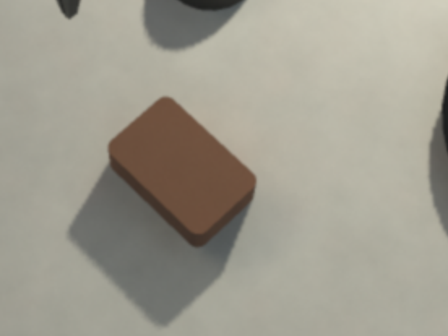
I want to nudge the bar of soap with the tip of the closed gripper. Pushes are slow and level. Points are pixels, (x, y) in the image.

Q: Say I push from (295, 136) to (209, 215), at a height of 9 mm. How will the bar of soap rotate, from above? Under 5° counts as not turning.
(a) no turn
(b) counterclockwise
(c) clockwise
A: c
